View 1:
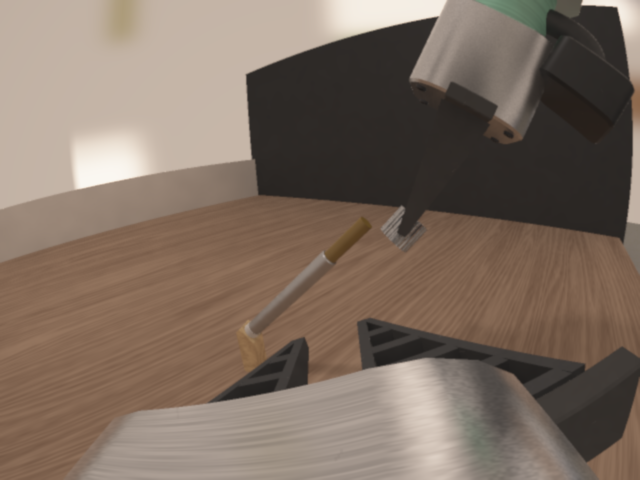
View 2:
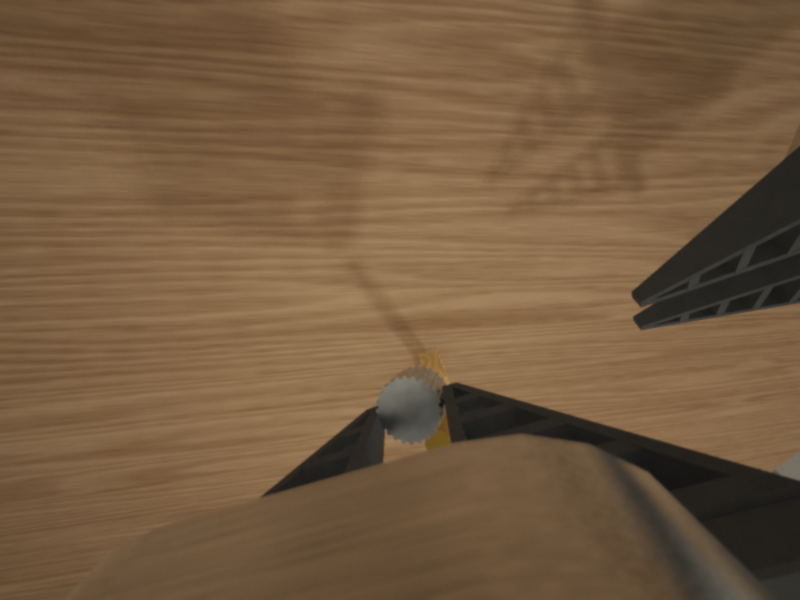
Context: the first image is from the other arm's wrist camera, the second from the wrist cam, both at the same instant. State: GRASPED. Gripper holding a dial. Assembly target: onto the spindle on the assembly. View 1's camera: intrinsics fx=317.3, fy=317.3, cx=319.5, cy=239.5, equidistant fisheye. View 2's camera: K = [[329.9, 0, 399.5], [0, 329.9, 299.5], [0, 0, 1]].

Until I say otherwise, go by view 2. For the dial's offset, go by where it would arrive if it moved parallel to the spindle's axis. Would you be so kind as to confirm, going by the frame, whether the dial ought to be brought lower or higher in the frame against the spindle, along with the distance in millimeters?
Lower, 15.7 mm

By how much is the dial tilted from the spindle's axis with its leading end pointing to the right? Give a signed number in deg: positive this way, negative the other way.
7

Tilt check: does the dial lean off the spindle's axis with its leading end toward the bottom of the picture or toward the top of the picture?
up

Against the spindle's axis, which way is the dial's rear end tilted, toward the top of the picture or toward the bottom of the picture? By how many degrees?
6° down
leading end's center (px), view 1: (393, 240)
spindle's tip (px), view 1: (366, 222)
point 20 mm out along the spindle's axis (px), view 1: (393, 195)
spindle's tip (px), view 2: (437, 442)
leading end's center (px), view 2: (419, 394)
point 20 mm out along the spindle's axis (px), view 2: (435, 466)
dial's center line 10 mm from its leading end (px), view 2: (413, 403)
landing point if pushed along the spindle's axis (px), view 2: (420, 392)
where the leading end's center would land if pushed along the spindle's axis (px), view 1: (388, 245)

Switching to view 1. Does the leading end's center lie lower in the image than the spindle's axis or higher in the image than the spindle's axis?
lower

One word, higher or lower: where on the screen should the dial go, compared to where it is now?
higher

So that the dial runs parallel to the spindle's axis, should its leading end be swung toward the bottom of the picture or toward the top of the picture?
up
